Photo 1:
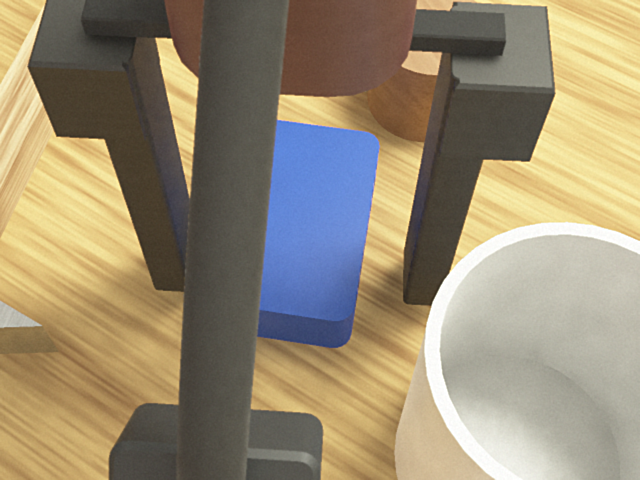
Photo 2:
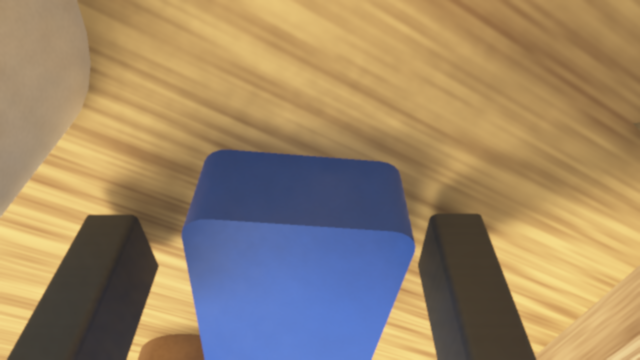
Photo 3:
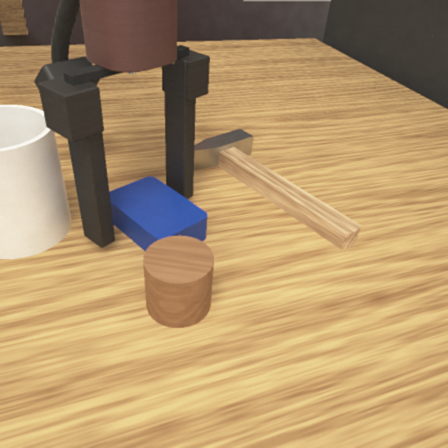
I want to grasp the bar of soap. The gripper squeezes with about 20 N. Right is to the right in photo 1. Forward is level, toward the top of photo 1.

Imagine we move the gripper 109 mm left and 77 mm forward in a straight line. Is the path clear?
No.
